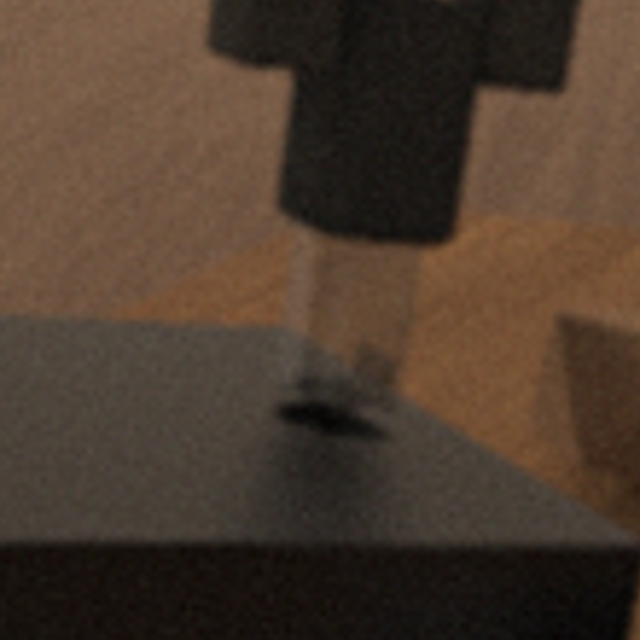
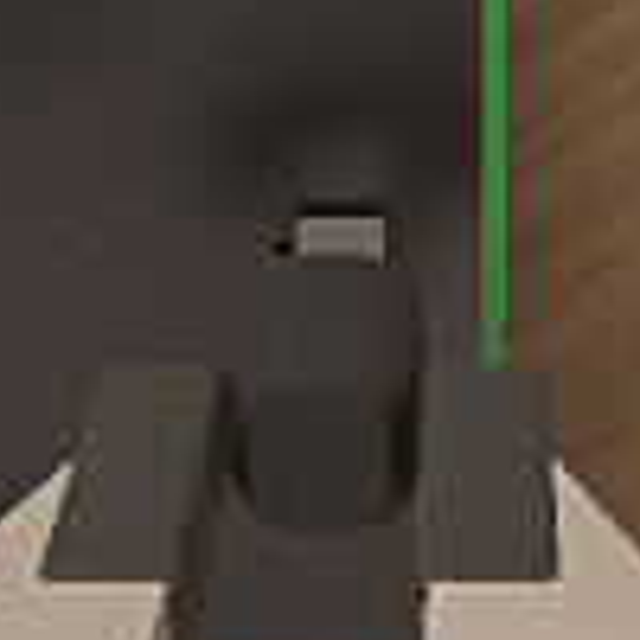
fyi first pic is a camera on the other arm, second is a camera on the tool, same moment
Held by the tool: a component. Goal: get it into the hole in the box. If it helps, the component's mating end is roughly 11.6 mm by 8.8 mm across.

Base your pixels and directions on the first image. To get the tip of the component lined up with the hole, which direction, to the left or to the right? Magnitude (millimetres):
0 mm
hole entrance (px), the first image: (334, 419)
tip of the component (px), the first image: (339, 392)
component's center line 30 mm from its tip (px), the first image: (388, 55)
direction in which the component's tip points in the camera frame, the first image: [-0.13, 0.93, 0.33]
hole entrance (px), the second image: (343, 271)
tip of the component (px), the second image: (342, 282)
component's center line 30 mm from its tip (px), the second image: (323, 428)
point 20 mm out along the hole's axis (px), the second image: (331, 363)
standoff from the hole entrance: 3 mm
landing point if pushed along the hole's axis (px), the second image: (344, 271)
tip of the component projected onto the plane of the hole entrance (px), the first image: (335, 419)
